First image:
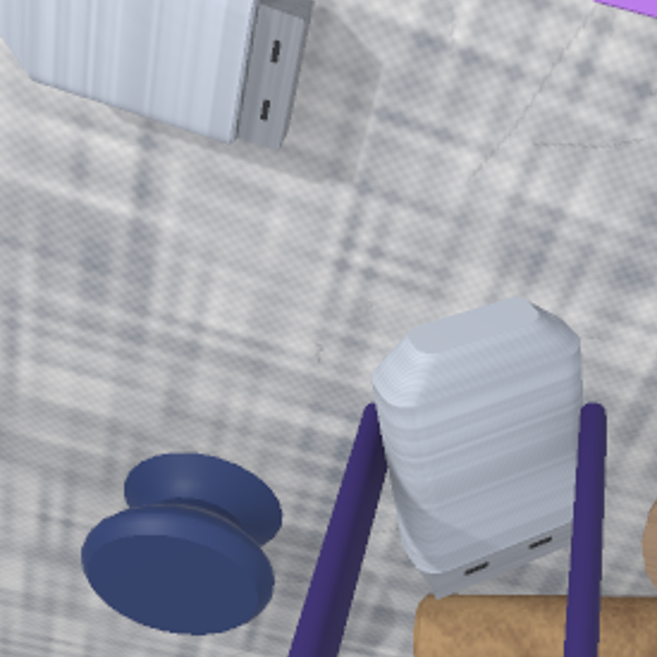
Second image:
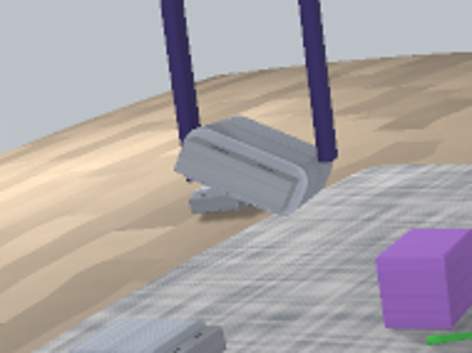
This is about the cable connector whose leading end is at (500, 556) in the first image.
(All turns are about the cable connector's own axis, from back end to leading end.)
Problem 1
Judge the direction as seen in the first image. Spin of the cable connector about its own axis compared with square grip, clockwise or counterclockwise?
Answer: Counterclockwise
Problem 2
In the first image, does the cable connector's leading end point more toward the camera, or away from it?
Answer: Away
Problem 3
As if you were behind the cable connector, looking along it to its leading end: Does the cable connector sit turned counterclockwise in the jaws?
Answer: Yes
